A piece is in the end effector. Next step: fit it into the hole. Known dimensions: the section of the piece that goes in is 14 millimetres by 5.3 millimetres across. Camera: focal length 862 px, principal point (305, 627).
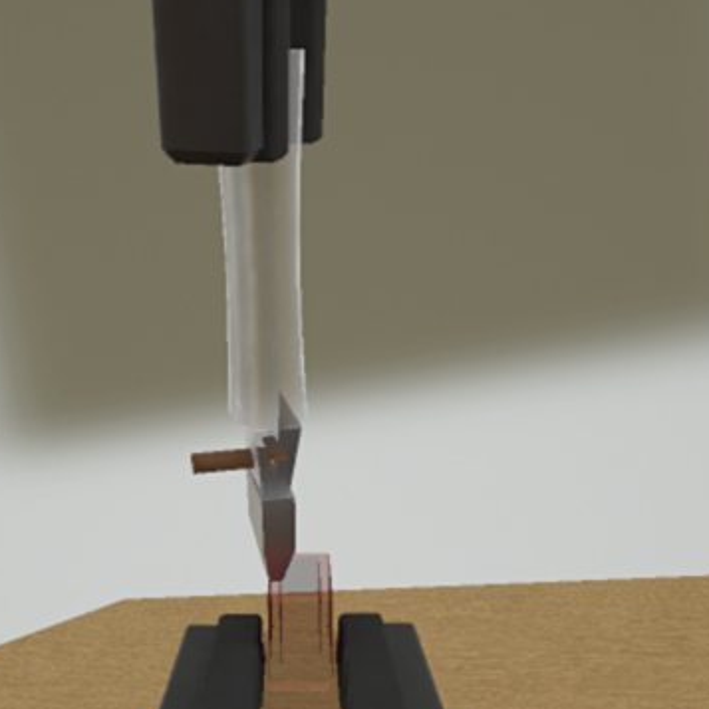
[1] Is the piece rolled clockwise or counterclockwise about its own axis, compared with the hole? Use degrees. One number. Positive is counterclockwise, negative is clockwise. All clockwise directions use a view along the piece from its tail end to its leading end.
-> 12
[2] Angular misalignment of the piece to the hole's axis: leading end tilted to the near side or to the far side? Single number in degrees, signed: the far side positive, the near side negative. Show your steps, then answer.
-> If it were straight, the piece would be seen about 65° from end-on
It's seen about 60° from end-on
Its tail end leans 65 - 60 = 5° to the near side, so its leading end points to the far side
Answer: 5
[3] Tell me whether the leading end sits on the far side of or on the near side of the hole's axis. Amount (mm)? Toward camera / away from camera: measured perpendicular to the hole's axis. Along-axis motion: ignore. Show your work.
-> Leading end at (272, 572), hole at (299, 575)
Gap along the axis ≈ 0.4 mm
Pushed straight in, it lands at (272, 574)
Its miss has a component of 1.2 px to the far side
Scale that way ≈ 2.5 px/mm
Offset = 1.2 / 2.5 = 0.5 mm
Answer: 0.5 mm to the far side
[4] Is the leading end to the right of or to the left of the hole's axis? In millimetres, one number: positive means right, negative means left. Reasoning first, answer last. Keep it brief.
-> Leading end at (272, 572), hole at (299, 575)
Gap along the axis ≈ 0.4 mm
Pushed straight in, it lands at (272, 574)
Its miss has a component of 27.0 px left
Scale that way ≈ 5.89 px/mm
Offset = 27.0 / 5.89 = 4.6 mm
Answer: -4.6
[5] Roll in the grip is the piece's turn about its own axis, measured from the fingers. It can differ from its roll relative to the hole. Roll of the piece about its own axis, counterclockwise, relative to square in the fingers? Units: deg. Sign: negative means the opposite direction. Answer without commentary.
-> 24
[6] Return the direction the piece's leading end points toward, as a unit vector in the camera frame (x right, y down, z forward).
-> [0.01, 0.83, 0.56]
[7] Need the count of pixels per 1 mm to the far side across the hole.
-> 2.5
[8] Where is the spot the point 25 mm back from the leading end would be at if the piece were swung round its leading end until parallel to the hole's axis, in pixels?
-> (269, 427)
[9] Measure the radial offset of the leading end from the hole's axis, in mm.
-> 4.6
